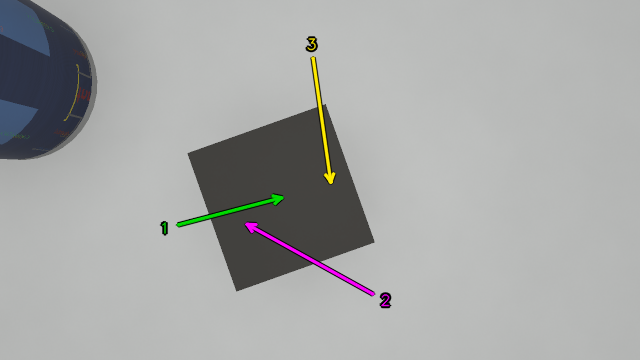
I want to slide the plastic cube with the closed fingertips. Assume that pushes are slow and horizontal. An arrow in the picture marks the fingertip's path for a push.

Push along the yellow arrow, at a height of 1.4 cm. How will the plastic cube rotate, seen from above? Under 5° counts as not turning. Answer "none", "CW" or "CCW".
CW
